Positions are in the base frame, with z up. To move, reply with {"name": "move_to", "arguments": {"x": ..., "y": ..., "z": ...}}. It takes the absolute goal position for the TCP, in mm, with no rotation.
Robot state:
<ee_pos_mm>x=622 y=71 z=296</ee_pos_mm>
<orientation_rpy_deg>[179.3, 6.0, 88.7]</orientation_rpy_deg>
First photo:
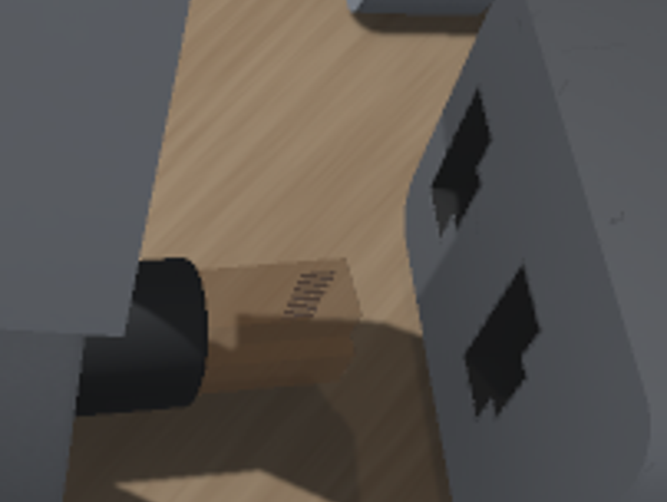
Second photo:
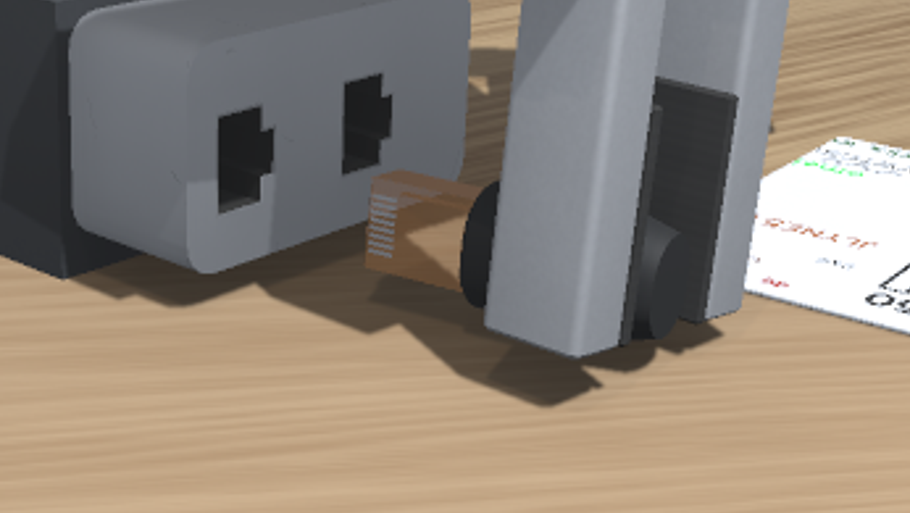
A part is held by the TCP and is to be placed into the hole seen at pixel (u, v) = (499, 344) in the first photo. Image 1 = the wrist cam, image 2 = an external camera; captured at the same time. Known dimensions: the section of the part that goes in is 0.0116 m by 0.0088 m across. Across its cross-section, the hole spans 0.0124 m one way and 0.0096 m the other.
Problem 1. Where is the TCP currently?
x=622 y=71 z=296
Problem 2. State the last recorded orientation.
[179.3, 6.0, 88.7]
